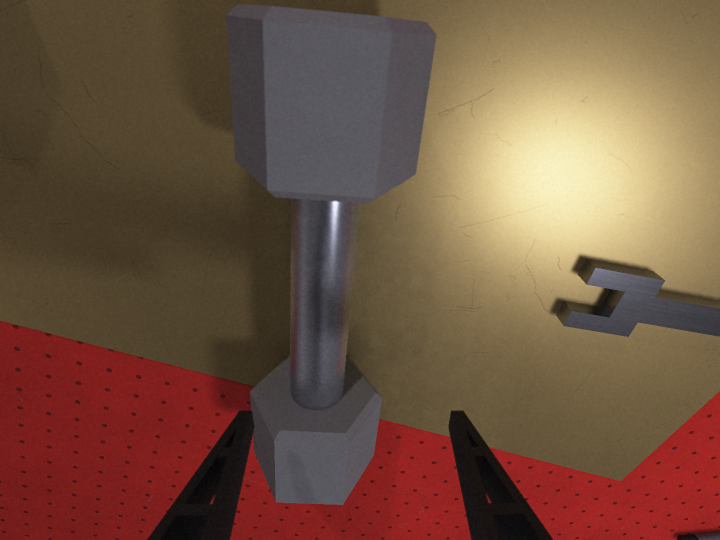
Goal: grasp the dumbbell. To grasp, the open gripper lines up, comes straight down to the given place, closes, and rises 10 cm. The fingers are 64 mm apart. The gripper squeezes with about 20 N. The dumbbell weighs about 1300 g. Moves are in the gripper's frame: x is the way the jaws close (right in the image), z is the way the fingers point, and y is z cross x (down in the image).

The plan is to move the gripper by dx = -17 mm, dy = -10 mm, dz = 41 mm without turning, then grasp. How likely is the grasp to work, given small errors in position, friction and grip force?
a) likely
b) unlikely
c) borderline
c
